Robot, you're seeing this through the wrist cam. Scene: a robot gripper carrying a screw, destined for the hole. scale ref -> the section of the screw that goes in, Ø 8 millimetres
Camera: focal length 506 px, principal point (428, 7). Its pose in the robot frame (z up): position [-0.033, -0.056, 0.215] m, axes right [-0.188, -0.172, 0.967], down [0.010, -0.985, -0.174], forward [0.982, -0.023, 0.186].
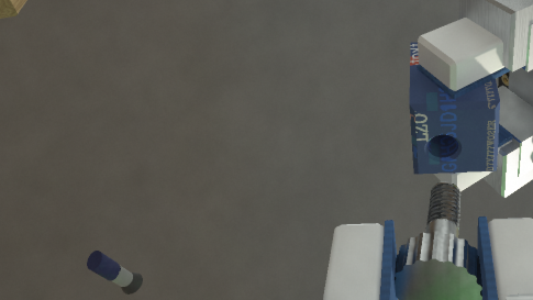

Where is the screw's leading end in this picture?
(445, 192)
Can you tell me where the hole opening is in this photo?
(443, 148)
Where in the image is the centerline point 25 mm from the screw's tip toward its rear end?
(438, 278)
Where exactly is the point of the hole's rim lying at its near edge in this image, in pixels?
(442, 136)
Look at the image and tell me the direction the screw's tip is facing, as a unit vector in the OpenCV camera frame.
[0.10, -0.41, 0.91]
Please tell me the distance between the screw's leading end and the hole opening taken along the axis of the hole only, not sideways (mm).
21.1 mm
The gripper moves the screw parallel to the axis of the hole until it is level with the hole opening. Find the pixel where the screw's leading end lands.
(442, 134)
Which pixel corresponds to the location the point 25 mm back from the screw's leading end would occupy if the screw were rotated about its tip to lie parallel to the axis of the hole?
(451, 285)
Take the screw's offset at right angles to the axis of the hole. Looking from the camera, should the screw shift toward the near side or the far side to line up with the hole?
Far side
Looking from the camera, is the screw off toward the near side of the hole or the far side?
Near side
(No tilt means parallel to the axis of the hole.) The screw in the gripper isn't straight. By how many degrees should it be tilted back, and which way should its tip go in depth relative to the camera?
5°, tip toward the camera
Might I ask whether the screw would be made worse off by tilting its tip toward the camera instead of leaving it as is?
No
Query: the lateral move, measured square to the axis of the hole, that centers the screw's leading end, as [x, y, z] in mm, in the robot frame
[2.7, -4.9, 0.0]
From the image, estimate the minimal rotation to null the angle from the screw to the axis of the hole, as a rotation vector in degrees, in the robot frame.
[-4, 5, 5]
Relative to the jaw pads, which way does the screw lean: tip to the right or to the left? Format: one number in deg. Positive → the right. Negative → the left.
7
